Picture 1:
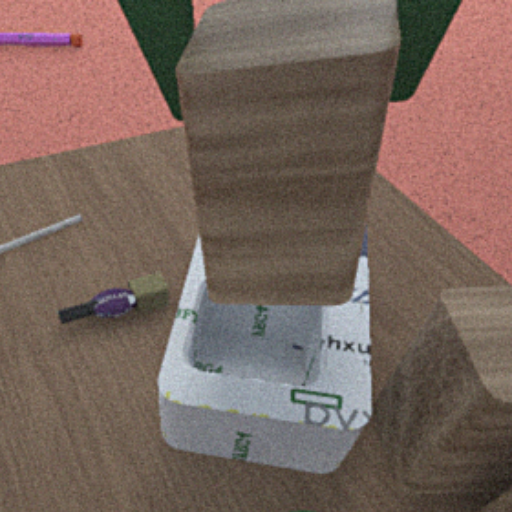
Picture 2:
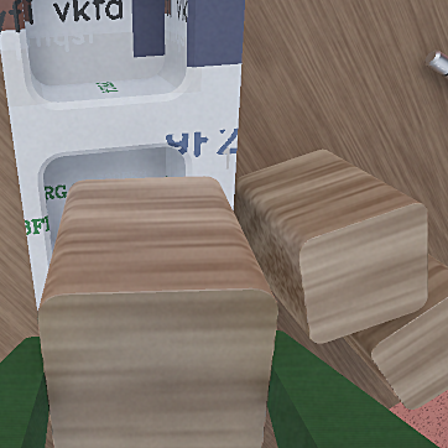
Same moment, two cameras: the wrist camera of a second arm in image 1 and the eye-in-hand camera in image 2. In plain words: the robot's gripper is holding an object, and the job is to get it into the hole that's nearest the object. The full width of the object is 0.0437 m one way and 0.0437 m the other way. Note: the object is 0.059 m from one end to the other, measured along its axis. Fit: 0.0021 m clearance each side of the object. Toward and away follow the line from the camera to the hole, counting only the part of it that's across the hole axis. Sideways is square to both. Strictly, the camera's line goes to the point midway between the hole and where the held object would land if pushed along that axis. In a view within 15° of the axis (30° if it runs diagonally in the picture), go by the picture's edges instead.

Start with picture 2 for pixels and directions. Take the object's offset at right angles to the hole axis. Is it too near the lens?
Yes

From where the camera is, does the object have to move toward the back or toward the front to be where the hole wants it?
back

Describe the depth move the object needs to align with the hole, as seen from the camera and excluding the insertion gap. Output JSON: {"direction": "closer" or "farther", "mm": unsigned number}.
{"direction": "farther", "mm": 2}

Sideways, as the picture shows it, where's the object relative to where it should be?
Too far right

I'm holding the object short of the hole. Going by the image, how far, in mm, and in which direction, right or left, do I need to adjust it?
4 mm, left

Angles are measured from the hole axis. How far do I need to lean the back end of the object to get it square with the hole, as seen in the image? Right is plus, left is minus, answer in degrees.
9°
